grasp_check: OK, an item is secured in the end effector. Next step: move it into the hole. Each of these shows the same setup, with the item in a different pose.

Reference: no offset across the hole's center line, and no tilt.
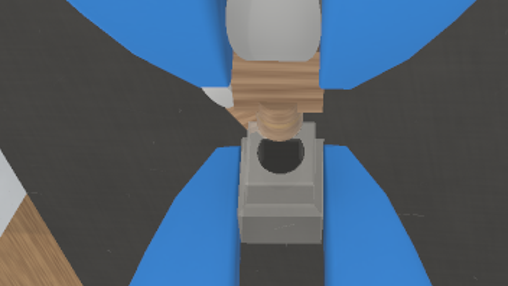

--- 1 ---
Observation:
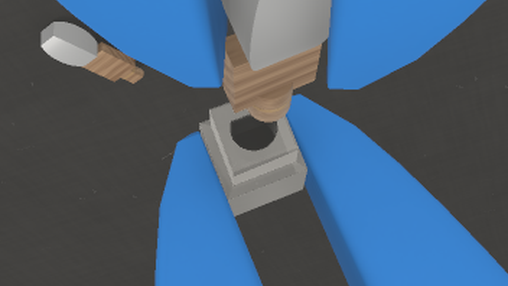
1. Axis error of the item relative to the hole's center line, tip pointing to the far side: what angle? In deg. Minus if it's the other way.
0

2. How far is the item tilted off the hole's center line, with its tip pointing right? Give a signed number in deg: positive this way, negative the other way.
0

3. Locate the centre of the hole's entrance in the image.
(253, 127)

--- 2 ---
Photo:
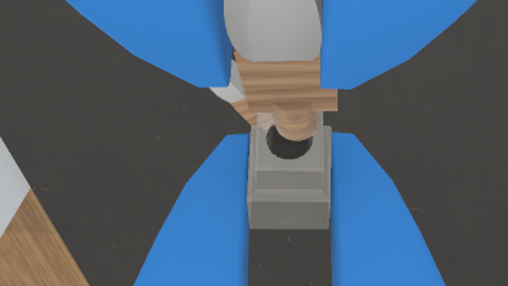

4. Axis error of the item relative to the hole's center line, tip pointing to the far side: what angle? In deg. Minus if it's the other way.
0

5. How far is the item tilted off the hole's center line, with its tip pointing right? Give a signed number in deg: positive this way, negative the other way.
+5

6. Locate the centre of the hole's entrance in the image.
(289, 138)

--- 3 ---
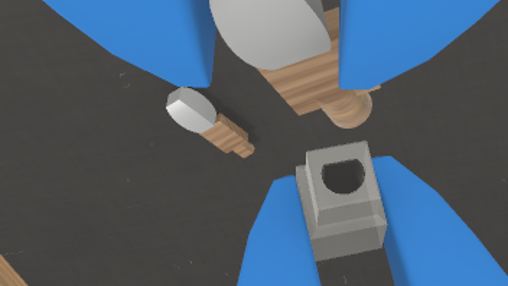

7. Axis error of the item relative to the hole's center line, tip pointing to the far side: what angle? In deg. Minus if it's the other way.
+6

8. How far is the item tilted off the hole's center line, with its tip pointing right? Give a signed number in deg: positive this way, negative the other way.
+19

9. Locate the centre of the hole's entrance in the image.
(343, 173)

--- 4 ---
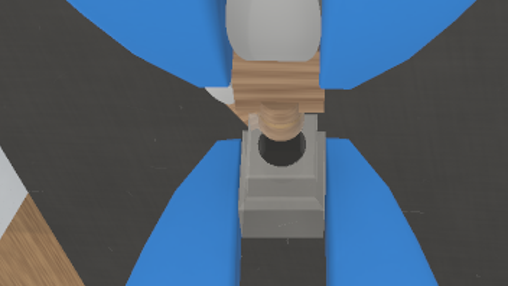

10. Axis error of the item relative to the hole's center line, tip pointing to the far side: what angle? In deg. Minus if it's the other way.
0

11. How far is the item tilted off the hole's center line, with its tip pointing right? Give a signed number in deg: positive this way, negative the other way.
0

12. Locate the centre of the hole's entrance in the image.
(282, 144)

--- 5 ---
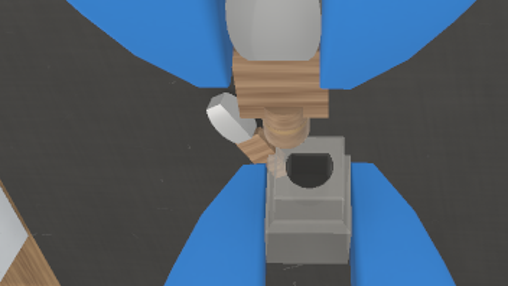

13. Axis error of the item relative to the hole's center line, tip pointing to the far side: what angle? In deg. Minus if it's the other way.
0

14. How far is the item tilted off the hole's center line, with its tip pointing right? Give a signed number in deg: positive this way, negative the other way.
+2

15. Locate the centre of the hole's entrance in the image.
(309, 166)

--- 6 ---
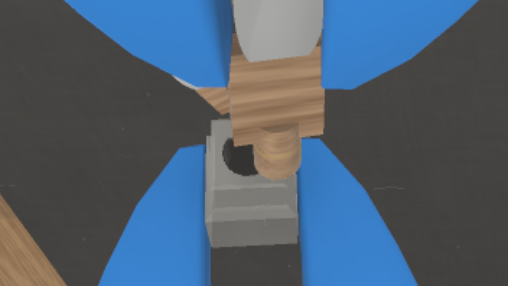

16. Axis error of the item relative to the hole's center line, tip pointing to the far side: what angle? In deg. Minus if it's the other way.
-18

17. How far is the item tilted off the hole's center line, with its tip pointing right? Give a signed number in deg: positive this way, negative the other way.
-2

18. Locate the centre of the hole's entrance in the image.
(248, 151)

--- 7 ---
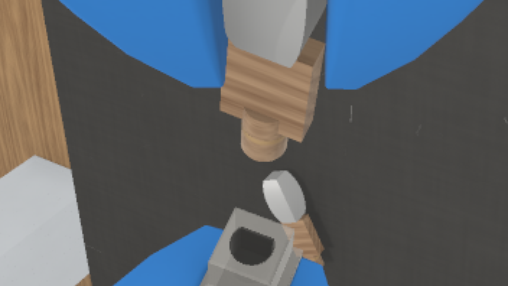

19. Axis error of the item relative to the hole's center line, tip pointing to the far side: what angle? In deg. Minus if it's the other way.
0

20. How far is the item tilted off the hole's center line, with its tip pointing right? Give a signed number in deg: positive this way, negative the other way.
-1

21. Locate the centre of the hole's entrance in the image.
(252, 244)
